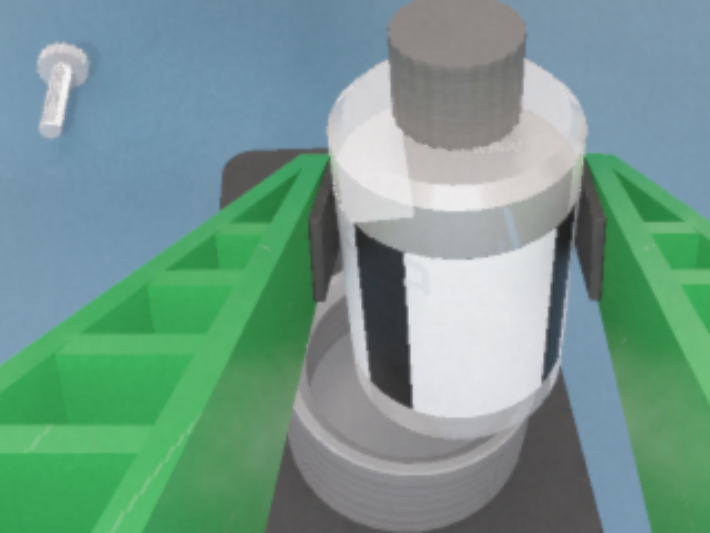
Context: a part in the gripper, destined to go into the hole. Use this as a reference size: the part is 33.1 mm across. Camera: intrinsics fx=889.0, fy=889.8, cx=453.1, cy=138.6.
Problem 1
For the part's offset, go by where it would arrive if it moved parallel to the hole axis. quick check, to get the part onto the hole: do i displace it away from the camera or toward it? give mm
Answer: away from the camera, 1.6 mm

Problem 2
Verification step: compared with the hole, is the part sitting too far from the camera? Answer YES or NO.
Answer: NO

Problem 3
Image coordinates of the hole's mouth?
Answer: [412, 352]

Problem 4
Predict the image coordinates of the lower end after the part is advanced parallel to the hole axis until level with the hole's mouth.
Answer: [455, 366]

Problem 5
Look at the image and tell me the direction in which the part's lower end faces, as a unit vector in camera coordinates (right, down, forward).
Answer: [0.00, 0.77, 0.63]

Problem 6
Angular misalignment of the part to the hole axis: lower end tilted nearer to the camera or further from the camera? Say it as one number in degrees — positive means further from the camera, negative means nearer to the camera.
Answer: -2.8

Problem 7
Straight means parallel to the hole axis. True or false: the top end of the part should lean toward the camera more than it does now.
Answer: True

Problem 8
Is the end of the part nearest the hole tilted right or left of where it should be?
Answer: right

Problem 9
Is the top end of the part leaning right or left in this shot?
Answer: Left.

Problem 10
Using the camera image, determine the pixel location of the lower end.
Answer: [457, 355]

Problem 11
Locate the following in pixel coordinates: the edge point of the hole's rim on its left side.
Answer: [307, 339]

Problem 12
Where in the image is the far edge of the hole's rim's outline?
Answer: [424, 270]

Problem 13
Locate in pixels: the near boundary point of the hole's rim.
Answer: [398, 450]

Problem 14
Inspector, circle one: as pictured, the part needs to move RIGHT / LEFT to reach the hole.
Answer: Left
